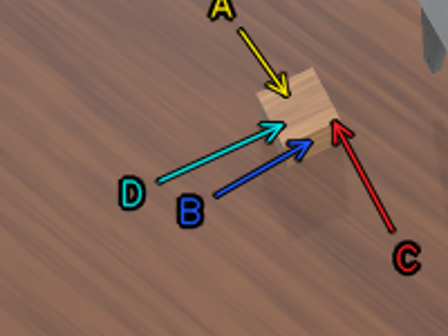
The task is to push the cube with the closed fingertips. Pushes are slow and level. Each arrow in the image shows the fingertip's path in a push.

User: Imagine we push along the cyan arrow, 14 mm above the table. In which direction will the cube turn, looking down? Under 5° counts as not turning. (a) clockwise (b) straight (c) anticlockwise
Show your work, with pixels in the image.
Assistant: The push goes from (159, 181) to (281, 125).
In the image, it goes mostly right.
The center of mass is at (299, 117).
The push's line passes through the center of mass.
Pushing right, through the center of mass, slides it with almost no turn.
Answer: b
